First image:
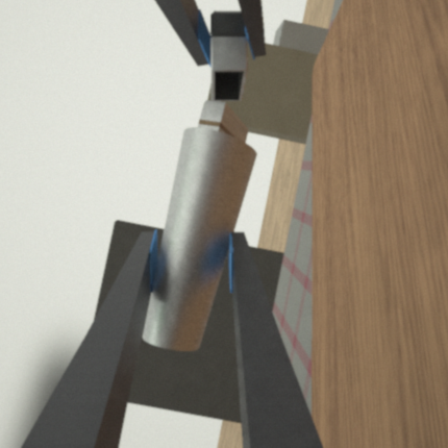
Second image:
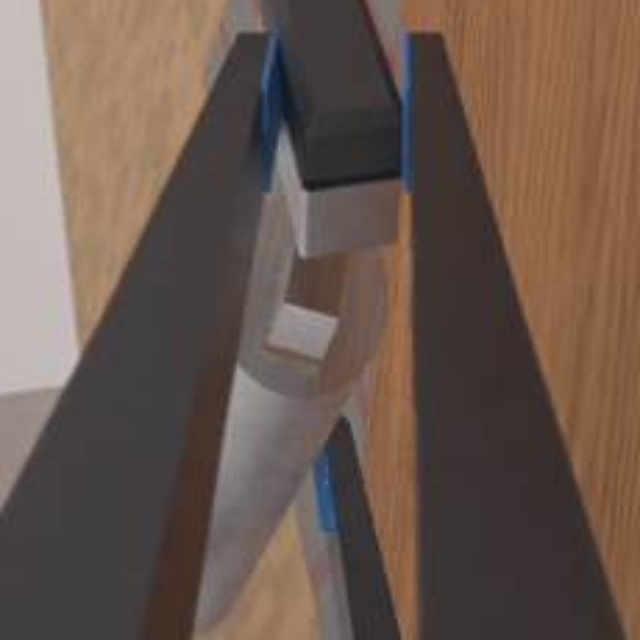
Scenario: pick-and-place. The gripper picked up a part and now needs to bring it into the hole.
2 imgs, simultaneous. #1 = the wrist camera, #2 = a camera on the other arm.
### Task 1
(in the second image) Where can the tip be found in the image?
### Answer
(325, 233)
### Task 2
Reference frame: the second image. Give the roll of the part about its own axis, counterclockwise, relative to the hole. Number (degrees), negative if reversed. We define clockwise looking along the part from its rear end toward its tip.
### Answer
20
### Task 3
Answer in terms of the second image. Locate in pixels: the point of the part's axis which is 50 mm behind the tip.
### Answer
(242, 444)
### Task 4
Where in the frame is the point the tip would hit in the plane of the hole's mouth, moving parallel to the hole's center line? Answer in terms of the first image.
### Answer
(228, 84)
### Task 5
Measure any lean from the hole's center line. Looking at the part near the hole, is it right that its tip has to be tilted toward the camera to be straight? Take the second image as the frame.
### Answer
Yes
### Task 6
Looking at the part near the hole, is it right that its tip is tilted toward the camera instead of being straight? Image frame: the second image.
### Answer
No
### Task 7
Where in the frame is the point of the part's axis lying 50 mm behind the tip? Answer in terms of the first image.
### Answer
(195, 245)
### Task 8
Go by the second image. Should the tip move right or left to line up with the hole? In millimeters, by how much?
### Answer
left, 0.7 mm
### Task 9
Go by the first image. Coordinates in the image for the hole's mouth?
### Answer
(227, 87)
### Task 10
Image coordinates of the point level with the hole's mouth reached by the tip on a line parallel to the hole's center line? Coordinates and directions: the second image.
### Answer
(327, 172)
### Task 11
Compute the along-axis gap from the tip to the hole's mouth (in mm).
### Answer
12.6 mm
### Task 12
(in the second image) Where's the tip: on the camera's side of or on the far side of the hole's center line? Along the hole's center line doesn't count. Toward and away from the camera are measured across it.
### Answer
camera's side
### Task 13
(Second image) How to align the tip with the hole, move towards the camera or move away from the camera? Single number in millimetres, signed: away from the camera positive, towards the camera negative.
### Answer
3.3
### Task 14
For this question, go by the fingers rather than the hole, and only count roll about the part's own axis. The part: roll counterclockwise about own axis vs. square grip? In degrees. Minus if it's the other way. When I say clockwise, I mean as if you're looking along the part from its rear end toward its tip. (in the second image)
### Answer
20
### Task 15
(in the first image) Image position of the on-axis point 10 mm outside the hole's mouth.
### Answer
(228, 111)
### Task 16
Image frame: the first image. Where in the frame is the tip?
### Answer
(228, 115)
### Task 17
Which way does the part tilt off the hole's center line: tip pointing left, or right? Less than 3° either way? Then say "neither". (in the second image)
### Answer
right
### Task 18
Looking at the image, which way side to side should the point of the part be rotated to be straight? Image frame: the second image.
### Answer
Left
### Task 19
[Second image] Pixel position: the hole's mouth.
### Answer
(323, 155)
